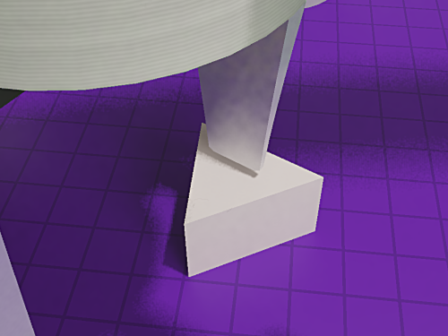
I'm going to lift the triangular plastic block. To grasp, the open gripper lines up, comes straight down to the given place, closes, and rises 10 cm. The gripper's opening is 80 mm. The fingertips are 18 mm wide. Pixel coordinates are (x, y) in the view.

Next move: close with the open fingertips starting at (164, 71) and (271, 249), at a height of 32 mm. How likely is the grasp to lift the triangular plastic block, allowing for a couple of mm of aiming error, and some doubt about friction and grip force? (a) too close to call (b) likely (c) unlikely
c
